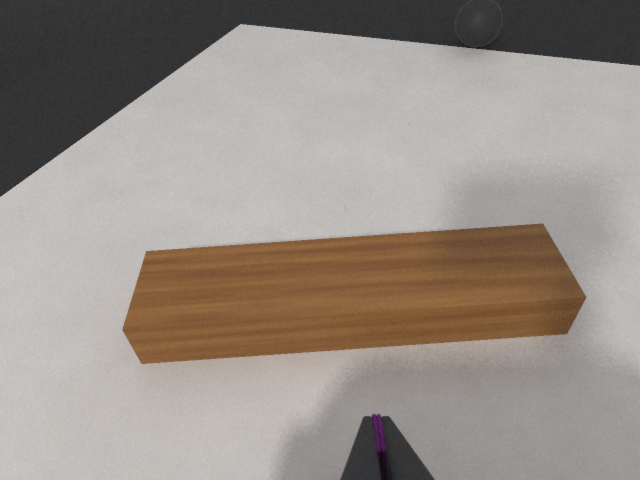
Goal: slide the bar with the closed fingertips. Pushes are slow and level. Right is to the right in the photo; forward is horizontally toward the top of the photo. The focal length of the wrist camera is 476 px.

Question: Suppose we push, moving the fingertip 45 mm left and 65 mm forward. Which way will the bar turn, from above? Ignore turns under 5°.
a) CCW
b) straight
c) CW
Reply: c
